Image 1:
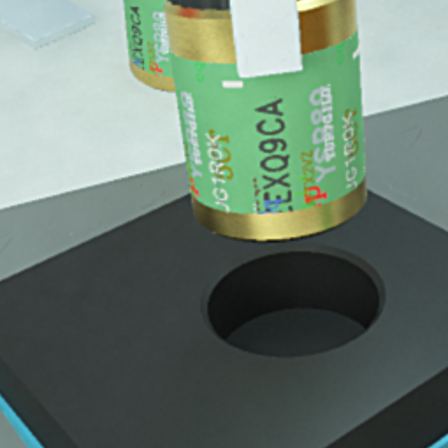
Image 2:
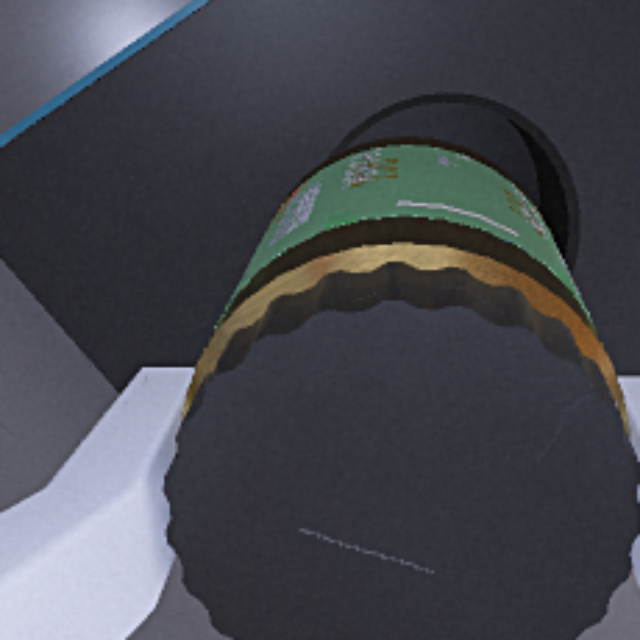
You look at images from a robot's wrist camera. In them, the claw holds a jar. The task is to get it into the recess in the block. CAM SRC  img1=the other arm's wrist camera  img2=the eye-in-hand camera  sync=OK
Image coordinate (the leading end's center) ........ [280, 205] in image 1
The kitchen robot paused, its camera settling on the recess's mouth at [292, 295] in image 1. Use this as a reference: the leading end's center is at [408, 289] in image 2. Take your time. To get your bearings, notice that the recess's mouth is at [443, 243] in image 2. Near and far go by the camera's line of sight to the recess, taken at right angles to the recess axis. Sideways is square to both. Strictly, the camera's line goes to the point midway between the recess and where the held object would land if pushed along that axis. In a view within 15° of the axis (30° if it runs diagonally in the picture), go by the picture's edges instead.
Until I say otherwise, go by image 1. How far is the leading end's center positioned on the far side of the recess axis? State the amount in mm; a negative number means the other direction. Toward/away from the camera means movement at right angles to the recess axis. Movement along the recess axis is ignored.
10.8

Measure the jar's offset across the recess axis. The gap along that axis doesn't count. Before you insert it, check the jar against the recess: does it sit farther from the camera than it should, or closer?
Farther

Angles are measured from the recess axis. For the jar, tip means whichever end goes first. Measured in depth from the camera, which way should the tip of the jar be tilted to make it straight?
Away from the camera

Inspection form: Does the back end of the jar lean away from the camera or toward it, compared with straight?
The back end leans 8° away from the camera.
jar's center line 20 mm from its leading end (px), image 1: [273, 145]
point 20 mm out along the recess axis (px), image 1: [287, 243]
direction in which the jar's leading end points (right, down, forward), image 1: [0.11, 0.88, 0.46]
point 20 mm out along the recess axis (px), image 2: [460, 273]
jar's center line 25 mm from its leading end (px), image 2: [407, 340]
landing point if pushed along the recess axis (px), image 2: [392, 246]
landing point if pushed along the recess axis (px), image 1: [286, 275]

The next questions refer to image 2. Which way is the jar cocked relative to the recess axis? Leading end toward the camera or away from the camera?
away
